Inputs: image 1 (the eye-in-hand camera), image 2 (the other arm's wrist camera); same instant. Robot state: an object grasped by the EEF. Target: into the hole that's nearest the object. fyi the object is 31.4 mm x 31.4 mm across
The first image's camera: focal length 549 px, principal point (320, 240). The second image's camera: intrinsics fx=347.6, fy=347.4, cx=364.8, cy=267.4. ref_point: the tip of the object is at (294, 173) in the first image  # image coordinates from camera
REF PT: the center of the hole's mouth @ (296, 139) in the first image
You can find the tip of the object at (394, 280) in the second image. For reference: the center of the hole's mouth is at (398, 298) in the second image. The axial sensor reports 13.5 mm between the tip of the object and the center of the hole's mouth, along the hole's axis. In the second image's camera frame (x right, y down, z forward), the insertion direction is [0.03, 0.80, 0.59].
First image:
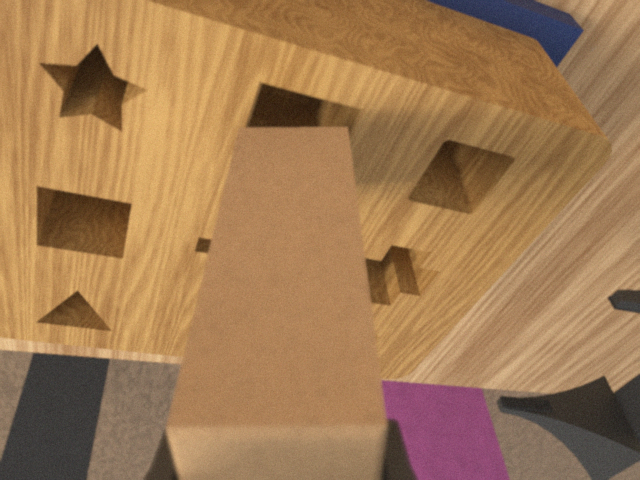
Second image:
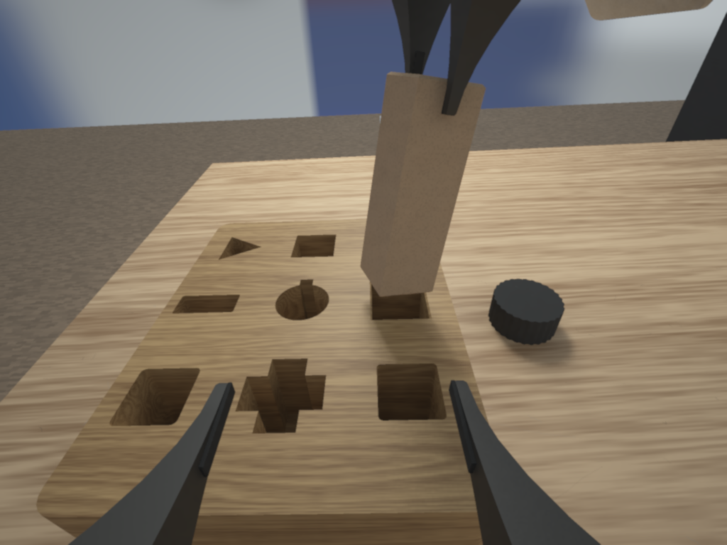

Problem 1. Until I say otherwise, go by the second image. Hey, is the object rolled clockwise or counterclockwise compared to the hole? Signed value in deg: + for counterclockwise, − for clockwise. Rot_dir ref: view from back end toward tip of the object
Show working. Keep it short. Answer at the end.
Across its tip, its midline runs from (371, 282) to (417, 278)
Matched to the hole, that would run from (369, 277) to (419, 283)
So it's rolled about 19° counterclockwise
Answer: 19

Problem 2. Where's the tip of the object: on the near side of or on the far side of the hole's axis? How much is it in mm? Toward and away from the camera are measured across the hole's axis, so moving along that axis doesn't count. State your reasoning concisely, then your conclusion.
The second image: tip at (394, 280), hole at (398, 298)
The first image: tip at (294, 173), hole at (296, 139)
Let g be the gap along the axis, d the offset away from the second image's camera, and s the offset to the right in the second image
s ≈ -2.6 mm
In the second image it looks 10.4 mm out along the axis: 0.75 g + 0.66 d + 0.01 s = 10.4
In the first image it looks 9.9 mm out along the axis: 0.61 g - 0.37 d - 0.7 s = 9.9
Solving: g = 13.5 mm, d = 0.4 mm
Answer: Far side, 0.4 mm

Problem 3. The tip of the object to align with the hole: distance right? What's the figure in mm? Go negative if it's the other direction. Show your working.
Tip at (394, 280), hole at (398, 298)
Gap along the axis ≈ 13.5 mm
Pushed straight in, it lands at (394, 298)
Its miss has a component of 4.4 px left
Scale that way ≈ 1.7 px/mm
Offset = 4.4 / 1.7 = 2.6 mm
Answer: 2.6

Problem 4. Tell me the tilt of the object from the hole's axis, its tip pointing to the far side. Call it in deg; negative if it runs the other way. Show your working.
If it were straight, the object would be seen about 52° from end-on
It's seen about 60° from end-on
Its back end leans 60 - 52 = 8° to the far side, so its tip points to the near side
Answer: -8

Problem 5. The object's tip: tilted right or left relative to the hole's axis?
Left

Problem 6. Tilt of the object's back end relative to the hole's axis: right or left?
Right

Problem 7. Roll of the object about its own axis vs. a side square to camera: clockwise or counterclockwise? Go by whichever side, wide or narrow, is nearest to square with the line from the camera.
Counterclockwise
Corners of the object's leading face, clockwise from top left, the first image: (243, 129), (343, 129), (340, 212), (250, 212)
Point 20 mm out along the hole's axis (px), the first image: (300, 181)
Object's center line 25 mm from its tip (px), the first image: (292, 218)
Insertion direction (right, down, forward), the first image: [-0.09, -0.74, 0.67]
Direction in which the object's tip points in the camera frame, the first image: [-0.02, -0.59, 0.81]
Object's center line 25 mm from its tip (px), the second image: (402, 240)
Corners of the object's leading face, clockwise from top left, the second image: (362, 269), (406, 266), (429, 292), (380, 296)
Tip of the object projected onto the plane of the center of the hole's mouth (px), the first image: (292, 145)

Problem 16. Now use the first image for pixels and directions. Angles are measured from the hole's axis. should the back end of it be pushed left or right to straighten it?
right
